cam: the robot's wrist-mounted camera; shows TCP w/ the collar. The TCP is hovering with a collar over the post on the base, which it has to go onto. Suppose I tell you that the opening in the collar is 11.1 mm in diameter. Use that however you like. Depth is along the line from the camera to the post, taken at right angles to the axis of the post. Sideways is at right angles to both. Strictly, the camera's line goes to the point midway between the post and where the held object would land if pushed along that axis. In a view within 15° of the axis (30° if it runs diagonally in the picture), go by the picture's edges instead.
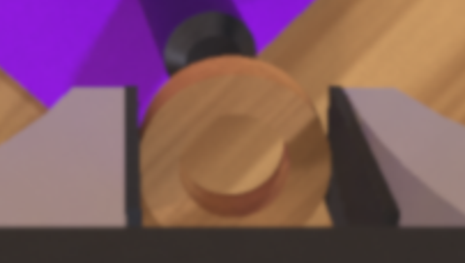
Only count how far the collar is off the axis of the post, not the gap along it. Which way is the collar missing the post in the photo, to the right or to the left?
It's missing it to the left.
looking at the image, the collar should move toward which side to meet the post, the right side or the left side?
the right side
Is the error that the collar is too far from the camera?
Yes
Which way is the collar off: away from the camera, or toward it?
away
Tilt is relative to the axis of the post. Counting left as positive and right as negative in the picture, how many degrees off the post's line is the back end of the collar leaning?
4°
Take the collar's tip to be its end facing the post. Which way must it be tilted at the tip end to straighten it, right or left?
left
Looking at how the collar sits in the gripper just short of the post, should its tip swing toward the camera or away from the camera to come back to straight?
Its tip should swing 7° toward the camera.
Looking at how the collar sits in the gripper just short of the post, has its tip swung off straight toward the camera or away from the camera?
Its tip has swung 7° away from the camera.
